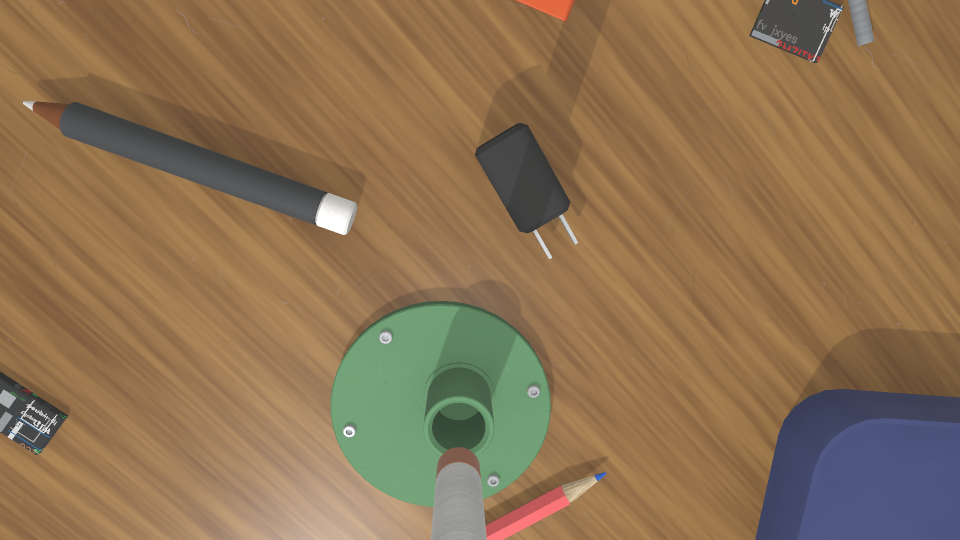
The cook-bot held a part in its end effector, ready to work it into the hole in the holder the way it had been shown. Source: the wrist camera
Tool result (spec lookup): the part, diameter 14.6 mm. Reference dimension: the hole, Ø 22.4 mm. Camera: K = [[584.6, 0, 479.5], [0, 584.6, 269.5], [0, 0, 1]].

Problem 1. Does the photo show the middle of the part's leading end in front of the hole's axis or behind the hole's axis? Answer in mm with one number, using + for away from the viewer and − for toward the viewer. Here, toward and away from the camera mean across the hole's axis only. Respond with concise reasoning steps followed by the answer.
Leading end at [458, 466], hole at [458, 429]
Gap along the axis ≈ 43.2 mm
Pushed straight in, it lands at [458, 409]
Its miss has a component of 20.2 px toward the viewer
Scale that way ≈ 2.22 px/mm
Offset = 20.2 / 2.22 = 9.1 mm
=> -9.1

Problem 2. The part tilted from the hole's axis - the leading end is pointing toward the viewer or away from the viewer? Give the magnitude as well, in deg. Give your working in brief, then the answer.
If it were straight, the part would be seen about 31° from end-on
It's seen about 23° from end-on
Its rear end leans 31 - 23 = 8° toward the viewer, so its leading end points away from the viewer
=> Away, 8°

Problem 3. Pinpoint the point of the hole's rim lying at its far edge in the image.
[458, 453]

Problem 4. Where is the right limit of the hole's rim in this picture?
[485, 429]

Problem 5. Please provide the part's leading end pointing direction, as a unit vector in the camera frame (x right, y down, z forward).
[-0.04, -0.08, 1.00]

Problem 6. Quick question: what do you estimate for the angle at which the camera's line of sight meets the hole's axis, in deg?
28°

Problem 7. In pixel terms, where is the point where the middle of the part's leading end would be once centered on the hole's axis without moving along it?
[458, 490]

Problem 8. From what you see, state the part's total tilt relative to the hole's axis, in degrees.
8°
